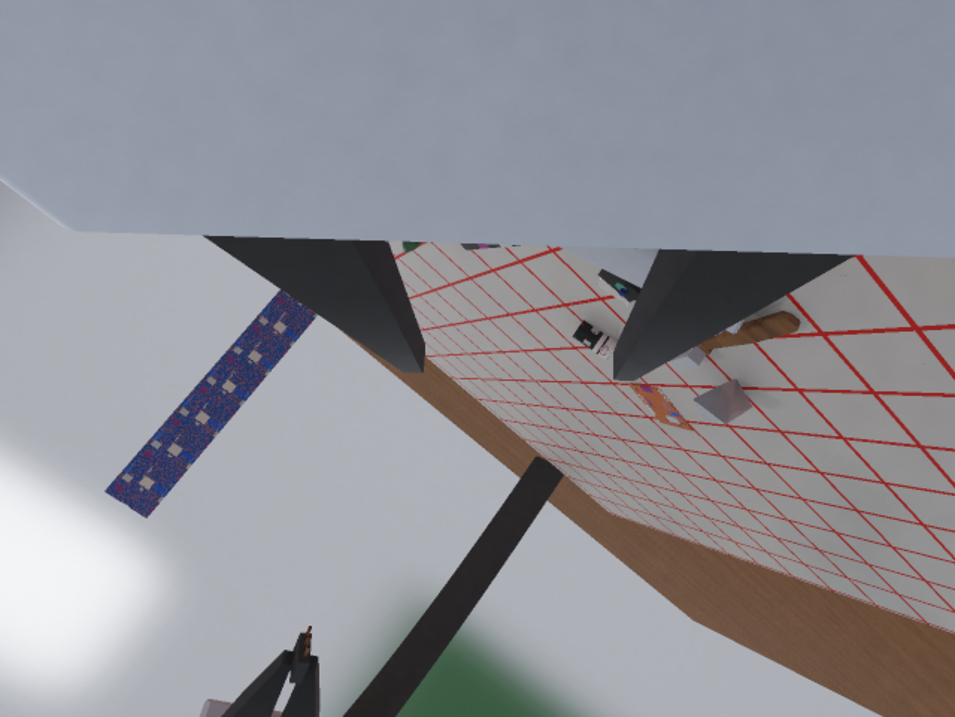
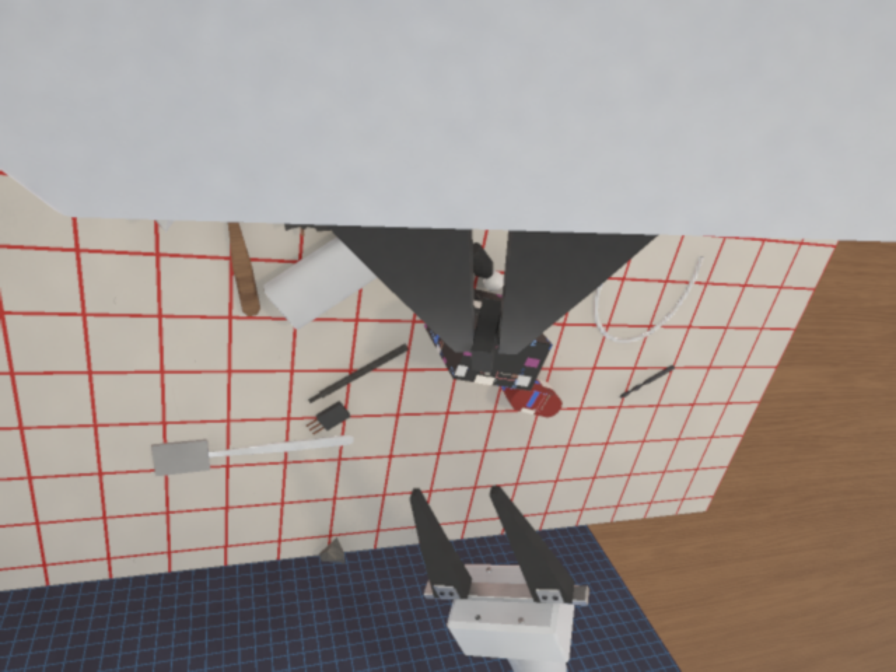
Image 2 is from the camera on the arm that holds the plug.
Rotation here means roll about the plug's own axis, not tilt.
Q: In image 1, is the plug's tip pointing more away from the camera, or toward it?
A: Toward
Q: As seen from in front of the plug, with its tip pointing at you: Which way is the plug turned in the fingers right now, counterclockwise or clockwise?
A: Counterclockwise
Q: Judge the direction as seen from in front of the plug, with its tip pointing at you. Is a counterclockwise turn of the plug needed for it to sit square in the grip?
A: No
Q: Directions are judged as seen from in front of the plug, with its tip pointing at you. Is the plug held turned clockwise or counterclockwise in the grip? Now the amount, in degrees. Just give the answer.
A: Counterclockwise, 9°
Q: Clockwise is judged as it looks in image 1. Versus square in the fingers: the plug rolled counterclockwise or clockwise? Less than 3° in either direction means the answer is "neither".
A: Counterclockwise
